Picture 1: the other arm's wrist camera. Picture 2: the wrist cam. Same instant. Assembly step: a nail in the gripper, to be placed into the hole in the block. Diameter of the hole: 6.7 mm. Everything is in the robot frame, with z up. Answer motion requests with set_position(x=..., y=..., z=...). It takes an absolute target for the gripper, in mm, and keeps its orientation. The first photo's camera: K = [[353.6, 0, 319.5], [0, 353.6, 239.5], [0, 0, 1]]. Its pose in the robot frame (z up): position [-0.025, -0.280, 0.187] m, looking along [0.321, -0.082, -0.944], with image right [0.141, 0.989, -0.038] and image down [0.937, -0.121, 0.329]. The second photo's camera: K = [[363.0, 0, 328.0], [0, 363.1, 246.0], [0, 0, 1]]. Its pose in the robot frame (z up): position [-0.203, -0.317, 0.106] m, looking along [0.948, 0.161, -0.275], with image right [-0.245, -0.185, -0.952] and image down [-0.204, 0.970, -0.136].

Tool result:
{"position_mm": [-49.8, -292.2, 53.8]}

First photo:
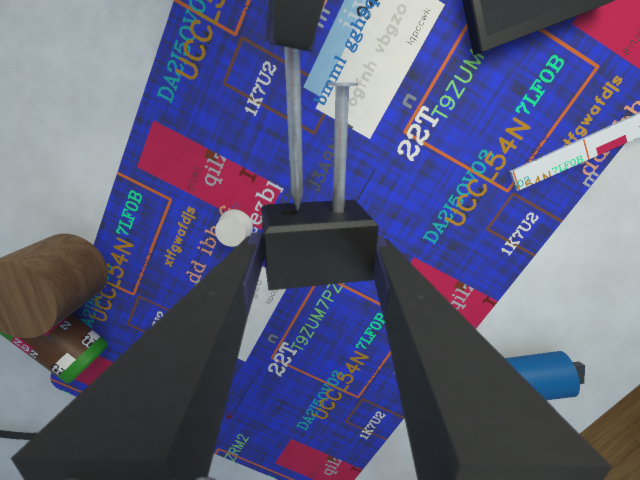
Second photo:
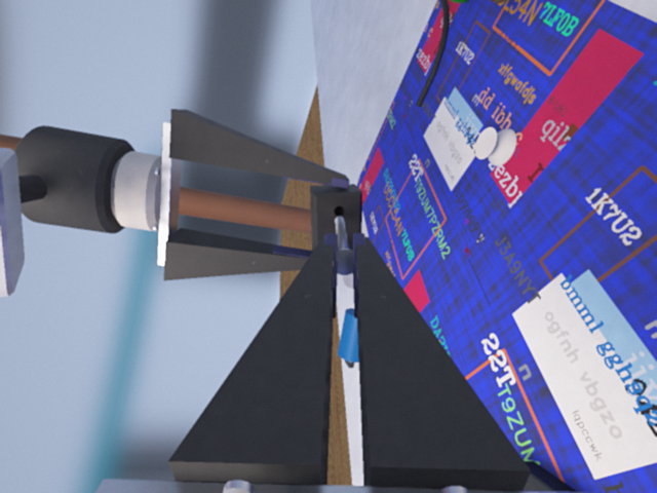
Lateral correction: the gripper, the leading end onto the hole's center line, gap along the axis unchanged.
set_position(x=-50.3, y=-295.6, z=54.4)
